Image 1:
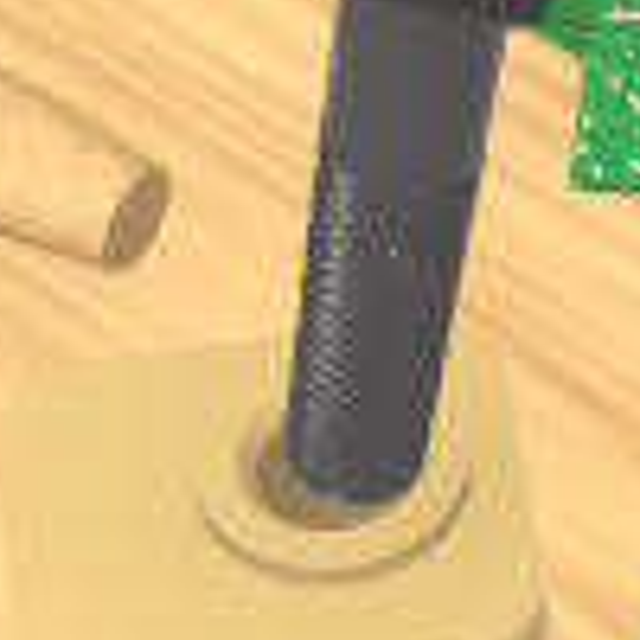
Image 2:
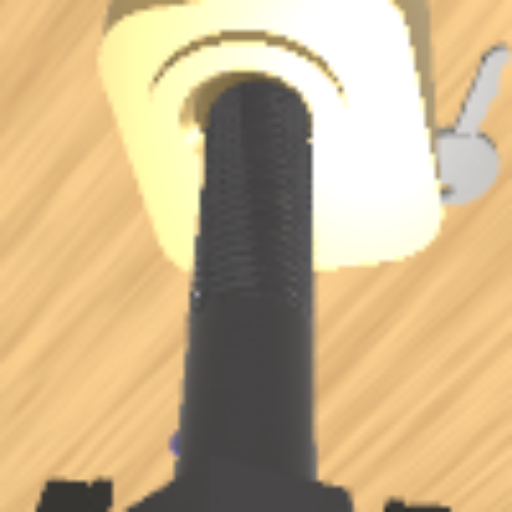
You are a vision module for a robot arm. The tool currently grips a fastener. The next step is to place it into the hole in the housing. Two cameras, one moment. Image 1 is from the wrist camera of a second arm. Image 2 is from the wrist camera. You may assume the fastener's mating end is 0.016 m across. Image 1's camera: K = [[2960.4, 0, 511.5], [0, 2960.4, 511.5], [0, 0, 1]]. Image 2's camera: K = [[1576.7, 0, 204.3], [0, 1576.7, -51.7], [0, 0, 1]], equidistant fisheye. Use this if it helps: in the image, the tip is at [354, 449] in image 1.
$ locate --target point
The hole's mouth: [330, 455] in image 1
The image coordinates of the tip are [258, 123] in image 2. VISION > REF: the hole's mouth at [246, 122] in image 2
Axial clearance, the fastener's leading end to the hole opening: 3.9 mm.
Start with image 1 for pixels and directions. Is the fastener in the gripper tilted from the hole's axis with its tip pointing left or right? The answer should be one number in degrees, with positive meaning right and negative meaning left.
-9

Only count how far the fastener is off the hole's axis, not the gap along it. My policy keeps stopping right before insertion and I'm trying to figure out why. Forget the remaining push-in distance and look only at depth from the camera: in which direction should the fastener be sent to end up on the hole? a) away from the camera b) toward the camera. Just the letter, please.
a

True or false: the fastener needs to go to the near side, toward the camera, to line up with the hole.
False

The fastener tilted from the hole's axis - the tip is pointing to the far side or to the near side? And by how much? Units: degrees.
far side, 3 degrees

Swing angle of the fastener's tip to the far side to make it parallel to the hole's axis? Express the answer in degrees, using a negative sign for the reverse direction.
-3
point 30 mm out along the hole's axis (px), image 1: [308, 275]
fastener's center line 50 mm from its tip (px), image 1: [402, 143]
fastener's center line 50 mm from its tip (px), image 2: [251, 331]
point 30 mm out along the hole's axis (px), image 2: [234, 260]
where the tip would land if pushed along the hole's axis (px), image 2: [259, 106]
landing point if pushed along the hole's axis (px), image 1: [357, 471]

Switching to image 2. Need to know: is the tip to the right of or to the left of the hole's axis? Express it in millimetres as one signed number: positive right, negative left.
1.9

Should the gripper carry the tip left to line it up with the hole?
yes
